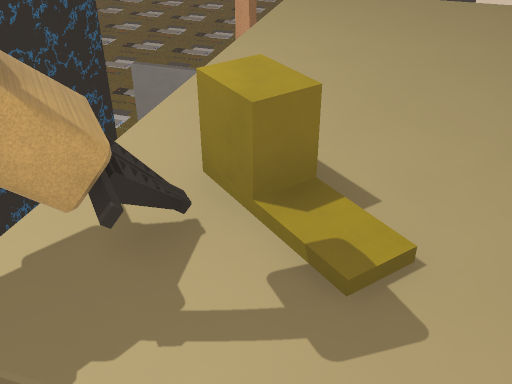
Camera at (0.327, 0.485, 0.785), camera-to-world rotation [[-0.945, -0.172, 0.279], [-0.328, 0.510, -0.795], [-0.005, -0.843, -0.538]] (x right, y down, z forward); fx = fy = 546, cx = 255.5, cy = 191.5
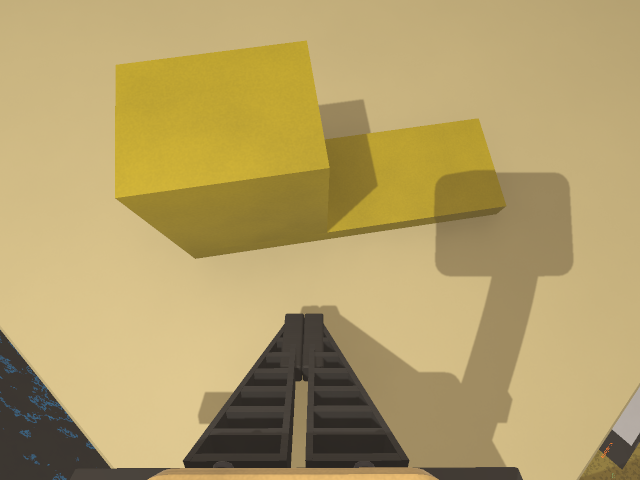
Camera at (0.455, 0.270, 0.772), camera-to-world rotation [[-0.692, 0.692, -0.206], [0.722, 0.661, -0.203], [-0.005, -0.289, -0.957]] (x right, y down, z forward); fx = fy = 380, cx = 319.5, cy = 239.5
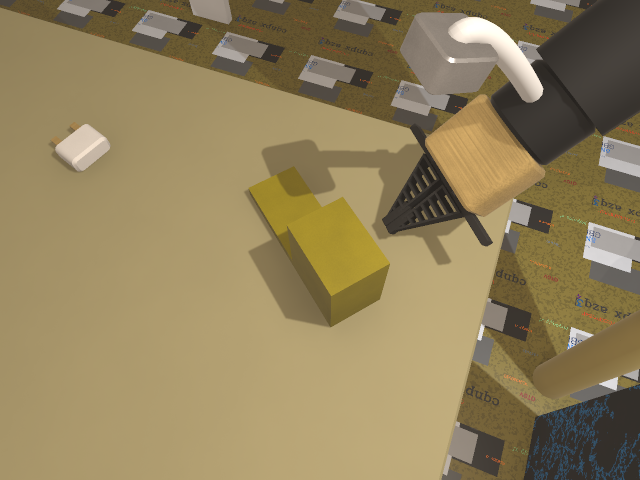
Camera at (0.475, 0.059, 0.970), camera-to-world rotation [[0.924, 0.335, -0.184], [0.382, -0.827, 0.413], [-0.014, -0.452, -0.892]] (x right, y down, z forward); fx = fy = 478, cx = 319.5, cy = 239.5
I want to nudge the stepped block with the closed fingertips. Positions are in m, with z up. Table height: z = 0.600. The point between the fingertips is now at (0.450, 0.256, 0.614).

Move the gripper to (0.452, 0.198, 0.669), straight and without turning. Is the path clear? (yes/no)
no

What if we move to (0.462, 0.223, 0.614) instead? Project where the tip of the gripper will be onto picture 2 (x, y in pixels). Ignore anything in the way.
(229, 286)
